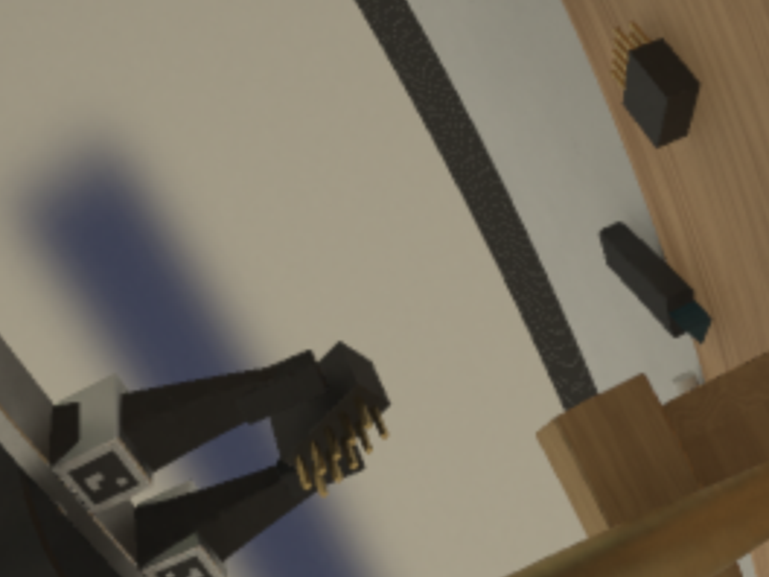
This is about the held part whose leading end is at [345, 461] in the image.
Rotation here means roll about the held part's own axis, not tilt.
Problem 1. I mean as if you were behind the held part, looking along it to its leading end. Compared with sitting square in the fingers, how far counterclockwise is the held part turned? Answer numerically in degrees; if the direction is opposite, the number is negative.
-28
